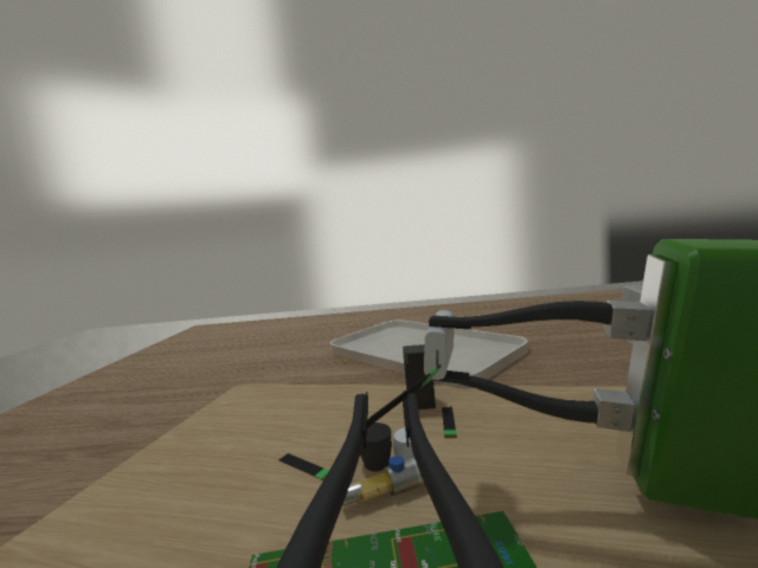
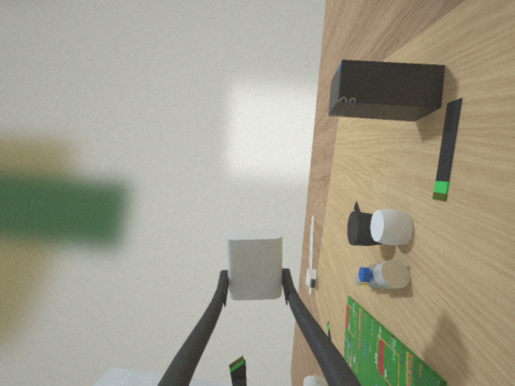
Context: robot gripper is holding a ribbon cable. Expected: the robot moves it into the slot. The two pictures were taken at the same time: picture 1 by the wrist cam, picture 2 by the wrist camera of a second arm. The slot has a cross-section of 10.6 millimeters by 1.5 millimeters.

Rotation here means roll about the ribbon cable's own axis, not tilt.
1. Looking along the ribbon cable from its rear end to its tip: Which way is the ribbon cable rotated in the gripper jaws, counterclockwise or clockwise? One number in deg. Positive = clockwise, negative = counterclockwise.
32
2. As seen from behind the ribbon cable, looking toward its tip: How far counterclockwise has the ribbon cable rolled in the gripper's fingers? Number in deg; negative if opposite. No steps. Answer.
-32
